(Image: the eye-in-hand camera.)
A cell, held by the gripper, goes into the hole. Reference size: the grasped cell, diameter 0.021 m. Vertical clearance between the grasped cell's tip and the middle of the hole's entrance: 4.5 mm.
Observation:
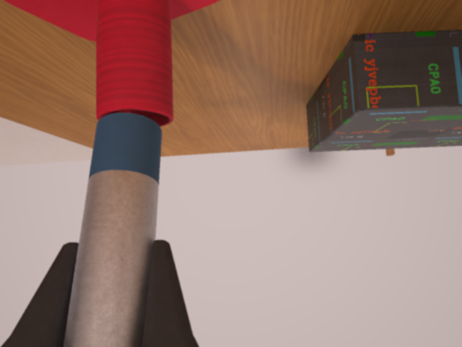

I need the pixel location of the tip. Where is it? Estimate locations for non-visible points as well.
(130, 129)
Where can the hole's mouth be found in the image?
(135, 120)
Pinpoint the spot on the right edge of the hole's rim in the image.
(169, 120)
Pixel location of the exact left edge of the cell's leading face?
(96, 126)
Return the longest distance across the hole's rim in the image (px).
69 px
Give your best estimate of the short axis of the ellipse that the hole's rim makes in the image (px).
17 px
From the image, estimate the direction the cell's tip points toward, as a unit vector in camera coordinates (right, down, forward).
[-0.03, -0.91, 0.42]
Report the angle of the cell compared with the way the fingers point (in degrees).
7.6 degrees
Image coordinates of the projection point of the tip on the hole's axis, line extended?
(135, 133)
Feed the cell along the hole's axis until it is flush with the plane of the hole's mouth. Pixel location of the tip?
(129, 116)
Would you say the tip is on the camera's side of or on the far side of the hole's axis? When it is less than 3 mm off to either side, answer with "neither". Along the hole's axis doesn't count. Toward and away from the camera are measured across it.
Camera's side
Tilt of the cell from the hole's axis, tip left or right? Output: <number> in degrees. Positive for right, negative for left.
5.3
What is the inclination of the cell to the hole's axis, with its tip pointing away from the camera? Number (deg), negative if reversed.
17.6
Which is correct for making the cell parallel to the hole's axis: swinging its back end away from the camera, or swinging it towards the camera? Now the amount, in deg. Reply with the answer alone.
Away, 17.6 degrees
